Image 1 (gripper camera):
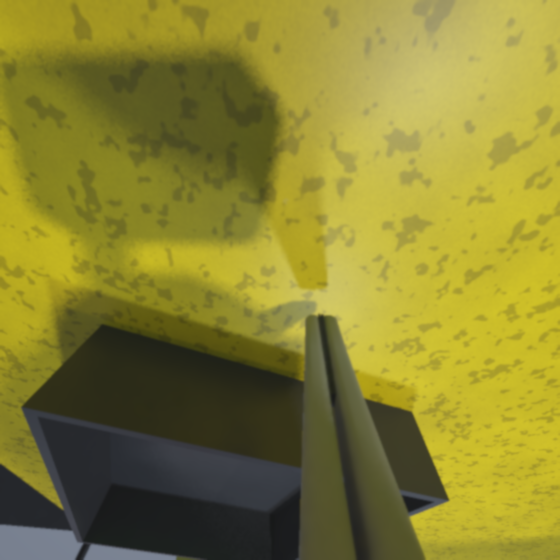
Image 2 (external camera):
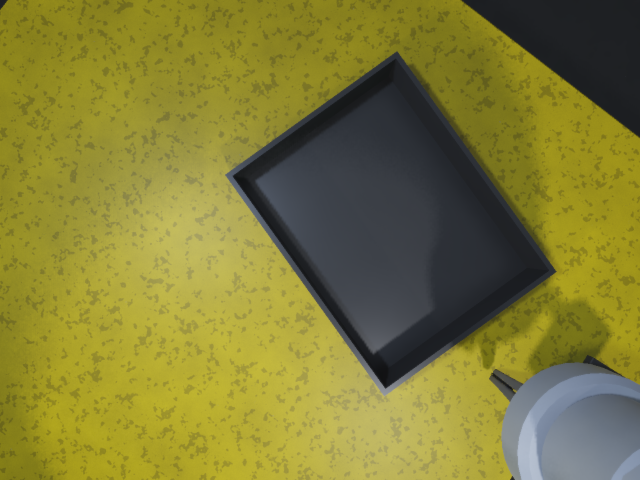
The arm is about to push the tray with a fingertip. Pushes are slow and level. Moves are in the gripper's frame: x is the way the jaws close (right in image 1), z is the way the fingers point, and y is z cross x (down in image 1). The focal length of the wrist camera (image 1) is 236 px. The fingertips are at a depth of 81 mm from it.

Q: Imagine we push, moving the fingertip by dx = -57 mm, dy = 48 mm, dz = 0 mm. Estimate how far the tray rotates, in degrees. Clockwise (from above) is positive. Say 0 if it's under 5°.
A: -8
